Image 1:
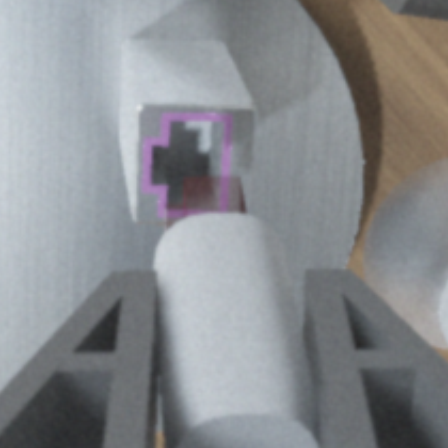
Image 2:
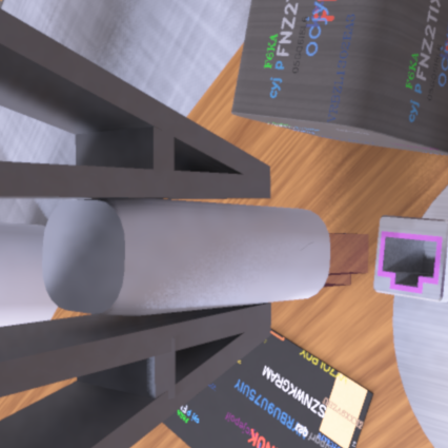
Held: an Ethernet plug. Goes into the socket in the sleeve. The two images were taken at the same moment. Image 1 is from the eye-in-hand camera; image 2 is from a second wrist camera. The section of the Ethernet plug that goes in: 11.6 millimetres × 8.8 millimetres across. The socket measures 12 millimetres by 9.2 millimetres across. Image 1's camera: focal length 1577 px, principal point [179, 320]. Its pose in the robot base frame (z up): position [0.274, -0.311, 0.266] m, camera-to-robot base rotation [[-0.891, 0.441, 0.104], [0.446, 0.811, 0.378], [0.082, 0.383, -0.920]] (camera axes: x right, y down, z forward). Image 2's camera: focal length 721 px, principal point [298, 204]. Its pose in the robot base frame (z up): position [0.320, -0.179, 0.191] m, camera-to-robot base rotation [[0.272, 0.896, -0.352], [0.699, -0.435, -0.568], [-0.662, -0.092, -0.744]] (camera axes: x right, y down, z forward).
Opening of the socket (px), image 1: [194, 166]
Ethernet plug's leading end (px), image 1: [211, 221]
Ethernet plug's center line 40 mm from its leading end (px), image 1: [235, 398]
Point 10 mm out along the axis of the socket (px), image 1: [202, 190]
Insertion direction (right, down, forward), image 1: [-0.08, -0.38, 0.92]
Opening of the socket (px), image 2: [408, 256]
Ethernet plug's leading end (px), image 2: [340, 252]
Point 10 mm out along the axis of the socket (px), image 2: [379, 254]
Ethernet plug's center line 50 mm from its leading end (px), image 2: [113, 255]
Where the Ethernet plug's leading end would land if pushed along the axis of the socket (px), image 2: [408, 257]
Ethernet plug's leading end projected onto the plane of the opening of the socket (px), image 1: [194, 166]

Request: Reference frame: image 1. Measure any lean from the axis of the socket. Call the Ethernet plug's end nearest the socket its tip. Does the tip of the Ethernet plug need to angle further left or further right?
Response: Further left

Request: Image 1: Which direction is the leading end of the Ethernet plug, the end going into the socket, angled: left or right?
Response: right

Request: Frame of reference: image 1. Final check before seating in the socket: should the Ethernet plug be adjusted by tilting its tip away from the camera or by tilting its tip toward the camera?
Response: It should be adjusted by tilting its tip 5° away from the camera.

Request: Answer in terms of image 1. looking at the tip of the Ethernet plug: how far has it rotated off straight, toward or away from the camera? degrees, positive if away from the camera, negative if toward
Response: -5°

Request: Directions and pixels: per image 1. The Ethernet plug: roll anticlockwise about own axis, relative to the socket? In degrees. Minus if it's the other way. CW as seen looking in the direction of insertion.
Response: 4

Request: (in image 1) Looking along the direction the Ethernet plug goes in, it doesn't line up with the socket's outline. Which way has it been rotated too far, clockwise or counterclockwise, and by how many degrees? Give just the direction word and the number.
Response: counterclockwise 4

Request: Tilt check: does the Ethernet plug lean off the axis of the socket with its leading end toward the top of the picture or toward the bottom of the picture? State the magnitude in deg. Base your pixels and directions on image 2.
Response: Up, 3°

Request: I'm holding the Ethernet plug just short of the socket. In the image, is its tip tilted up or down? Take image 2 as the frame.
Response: Up
